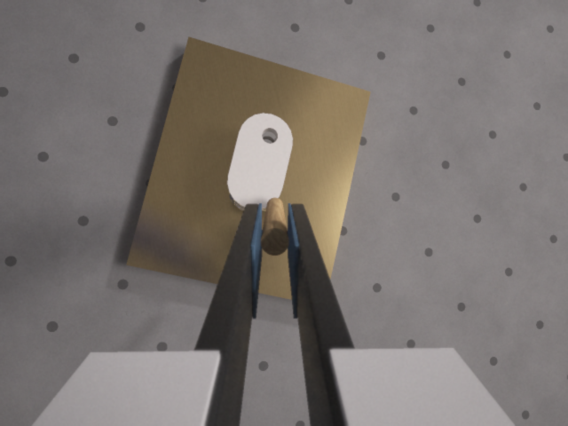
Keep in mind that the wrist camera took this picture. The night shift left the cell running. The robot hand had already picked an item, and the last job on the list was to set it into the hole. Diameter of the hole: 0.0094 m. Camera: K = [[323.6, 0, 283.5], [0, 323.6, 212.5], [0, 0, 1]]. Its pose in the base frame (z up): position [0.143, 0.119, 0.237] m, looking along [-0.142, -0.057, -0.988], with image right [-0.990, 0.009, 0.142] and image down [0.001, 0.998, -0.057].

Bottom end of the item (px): x=274, y=205
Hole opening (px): x=269, y=135
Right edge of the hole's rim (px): x=277, y=136
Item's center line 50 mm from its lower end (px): x=274, y=223
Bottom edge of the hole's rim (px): x=269, y=143
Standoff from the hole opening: 7.3 mm
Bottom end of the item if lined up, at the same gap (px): x=271, y=131
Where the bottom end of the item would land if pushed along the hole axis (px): x=273, y=206

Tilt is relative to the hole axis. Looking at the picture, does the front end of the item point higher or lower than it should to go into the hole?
higher

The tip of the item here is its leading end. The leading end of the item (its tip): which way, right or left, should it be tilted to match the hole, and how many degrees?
Left, 6°

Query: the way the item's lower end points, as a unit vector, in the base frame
[-0.11, -0.22, -0.97]

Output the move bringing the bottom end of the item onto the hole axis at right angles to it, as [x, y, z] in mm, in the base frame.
[1.7, -41.6, 0.0]

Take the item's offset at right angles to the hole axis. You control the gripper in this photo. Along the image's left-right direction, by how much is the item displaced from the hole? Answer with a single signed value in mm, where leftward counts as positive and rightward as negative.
-2.1 mm

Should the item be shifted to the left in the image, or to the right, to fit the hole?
It should be shifted to the left.

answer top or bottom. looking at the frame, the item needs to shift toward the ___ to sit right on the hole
top

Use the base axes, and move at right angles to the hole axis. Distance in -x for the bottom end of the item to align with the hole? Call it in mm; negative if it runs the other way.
-1.7
